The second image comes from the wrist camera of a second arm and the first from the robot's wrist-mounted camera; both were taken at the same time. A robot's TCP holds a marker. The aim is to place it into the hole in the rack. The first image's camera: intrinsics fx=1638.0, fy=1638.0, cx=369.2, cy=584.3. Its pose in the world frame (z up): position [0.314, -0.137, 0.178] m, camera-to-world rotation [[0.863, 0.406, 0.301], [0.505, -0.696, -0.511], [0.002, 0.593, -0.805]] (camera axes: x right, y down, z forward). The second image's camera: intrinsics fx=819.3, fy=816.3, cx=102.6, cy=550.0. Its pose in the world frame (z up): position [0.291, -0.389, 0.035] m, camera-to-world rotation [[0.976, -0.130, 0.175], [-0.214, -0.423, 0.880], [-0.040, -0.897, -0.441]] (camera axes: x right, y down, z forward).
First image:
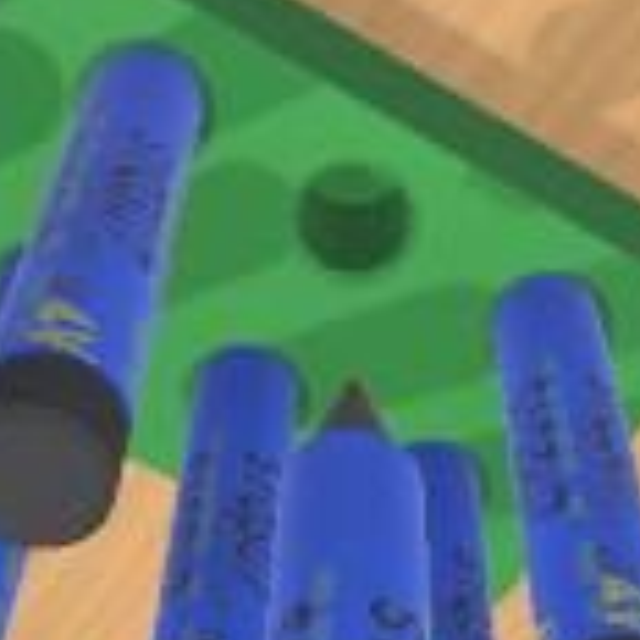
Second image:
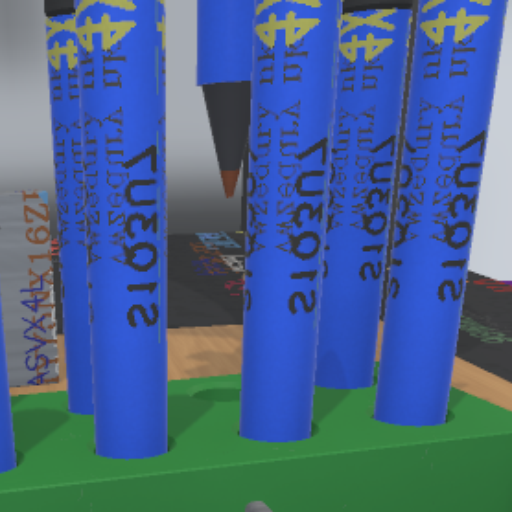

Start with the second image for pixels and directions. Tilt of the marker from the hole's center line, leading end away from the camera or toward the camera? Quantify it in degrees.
0°
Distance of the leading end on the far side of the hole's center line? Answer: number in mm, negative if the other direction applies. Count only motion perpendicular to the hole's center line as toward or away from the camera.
0.1
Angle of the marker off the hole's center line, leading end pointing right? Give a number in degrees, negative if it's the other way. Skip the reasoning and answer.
0
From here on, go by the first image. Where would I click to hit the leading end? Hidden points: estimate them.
(352, 385)
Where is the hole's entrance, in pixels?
(353, 223)
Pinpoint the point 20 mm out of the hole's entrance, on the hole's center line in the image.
(352, 294)
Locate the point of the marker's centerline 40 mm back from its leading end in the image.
(349, 611)
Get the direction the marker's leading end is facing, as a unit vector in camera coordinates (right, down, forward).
[0.00, -0.59, 0.81]
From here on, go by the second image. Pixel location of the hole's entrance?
(224, 391)
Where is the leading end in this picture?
(229, 197)
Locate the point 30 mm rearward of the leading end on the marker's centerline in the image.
(233, 29)
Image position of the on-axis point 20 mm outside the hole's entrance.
(226, 302)
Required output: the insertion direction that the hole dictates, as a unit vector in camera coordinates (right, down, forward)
[0.04, 0.90, 0.44]
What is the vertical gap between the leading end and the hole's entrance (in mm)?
41.4 mm
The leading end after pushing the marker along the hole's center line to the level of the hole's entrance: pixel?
(224, 391)
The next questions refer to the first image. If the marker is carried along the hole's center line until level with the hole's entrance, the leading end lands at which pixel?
(354, 223)
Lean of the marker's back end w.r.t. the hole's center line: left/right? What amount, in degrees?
0°
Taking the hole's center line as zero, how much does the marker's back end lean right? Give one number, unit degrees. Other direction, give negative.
0
